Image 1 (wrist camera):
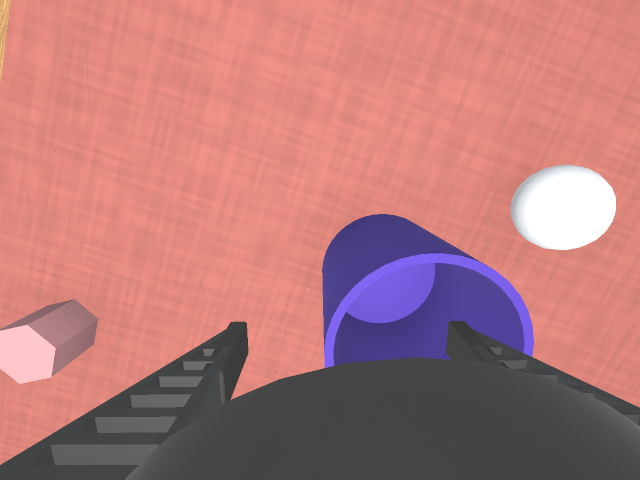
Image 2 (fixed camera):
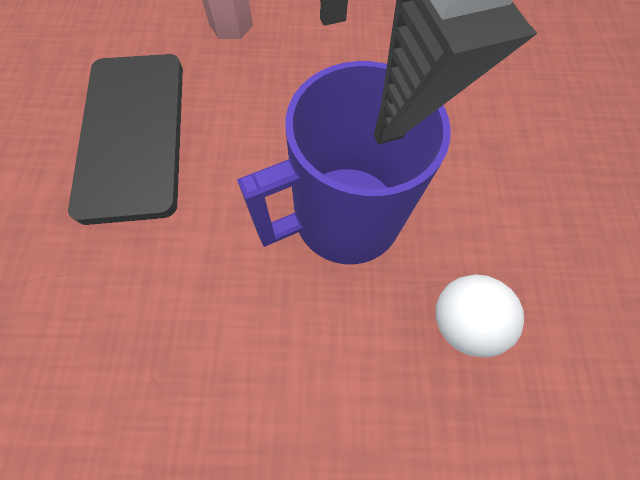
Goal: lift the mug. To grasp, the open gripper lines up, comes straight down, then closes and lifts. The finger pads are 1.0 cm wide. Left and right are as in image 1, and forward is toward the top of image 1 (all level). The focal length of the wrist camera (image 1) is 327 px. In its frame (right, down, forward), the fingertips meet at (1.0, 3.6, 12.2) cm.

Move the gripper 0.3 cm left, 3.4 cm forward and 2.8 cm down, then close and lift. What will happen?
A finger hits the mug on the way in.
